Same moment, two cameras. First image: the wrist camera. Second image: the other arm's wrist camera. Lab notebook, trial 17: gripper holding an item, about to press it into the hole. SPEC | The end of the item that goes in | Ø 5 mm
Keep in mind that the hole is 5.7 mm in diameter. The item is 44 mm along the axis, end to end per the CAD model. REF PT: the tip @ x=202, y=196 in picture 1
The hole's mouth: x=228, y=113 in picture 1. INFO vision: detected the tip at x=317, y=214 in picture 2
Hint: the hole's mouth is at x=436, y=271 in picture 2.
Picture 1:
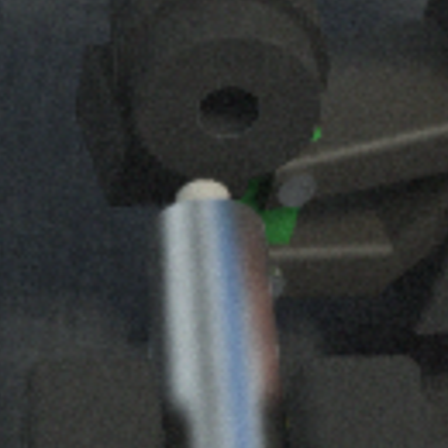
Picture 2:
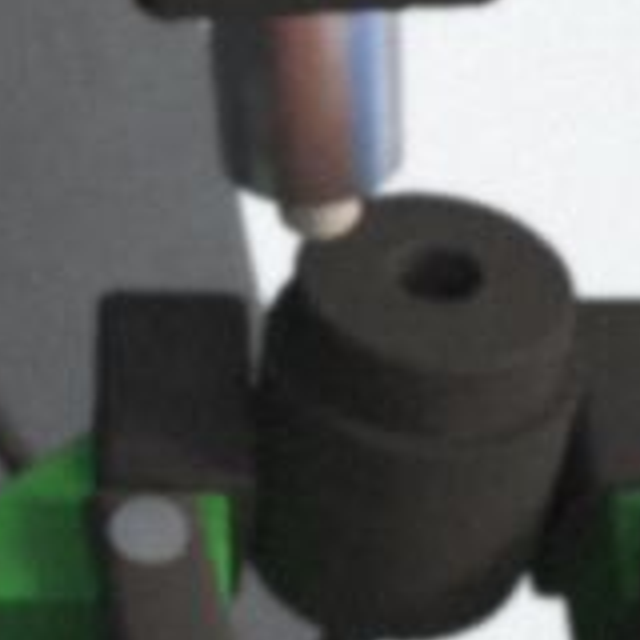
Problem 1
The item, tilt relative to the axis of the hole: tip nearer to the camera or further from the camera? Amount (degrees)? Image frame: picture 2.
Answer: 2° further
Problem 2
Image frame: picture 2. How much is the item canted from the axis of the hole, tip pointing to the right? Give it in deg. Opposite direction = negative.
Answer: 8
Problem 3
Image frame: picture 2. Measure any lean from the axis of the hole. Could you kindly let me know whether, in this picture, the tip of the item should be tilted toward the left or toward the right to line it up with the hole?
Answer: The tip should be tilted toward the left.
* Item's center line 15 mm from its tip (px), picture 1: x=212, y=329
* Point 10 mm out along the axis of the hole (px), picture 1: x=240, y=184
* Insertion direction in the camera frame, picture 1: [0.04, -0.67, 0.74]
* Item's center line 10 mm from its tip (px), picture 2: x=308, y=74
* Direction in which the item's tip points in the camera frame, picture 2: [0.12, 0.83, 0.55]
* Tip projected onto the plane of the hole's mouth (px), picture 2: x=312, y=256
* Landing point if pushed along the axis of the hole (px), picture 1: x=199, y=174
